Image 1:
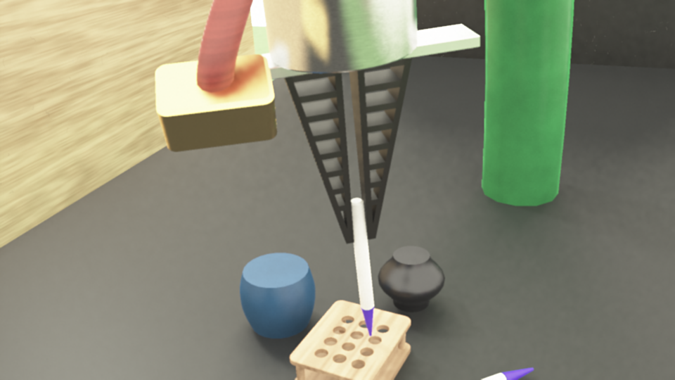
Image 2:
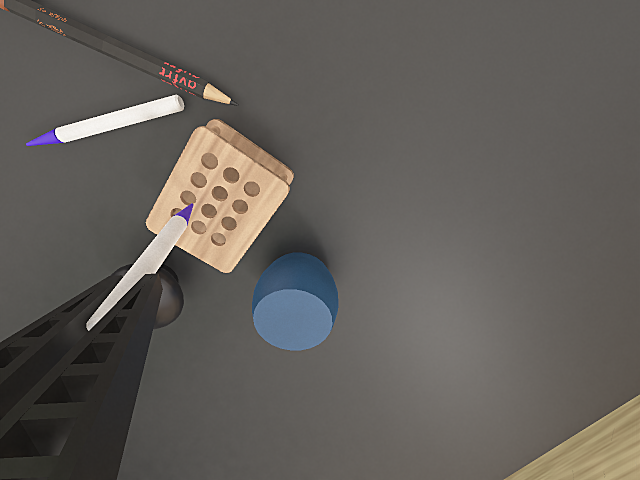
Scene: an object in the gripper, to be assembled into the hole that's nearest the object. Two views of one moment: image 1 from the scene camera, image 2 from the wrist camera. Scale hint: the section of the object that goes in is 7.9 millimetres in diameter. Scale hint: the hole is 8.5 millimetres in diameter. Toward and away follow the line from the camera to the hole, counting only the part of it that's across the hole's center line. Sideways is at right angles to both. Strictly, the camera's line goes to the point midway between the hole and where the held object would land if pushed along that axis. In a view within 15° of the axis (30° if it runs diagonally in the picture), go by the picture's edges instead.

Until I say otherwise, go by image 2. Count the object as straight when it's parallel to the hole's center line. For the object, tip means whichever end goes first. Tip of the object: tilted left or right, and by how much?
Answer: Left by 3°
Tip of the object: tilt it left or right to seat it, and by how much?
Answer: Right by 3°
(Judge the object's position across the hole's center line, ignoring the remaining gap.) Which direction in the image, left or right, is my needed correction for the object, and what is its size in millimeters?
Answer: Left, 3.7 mm
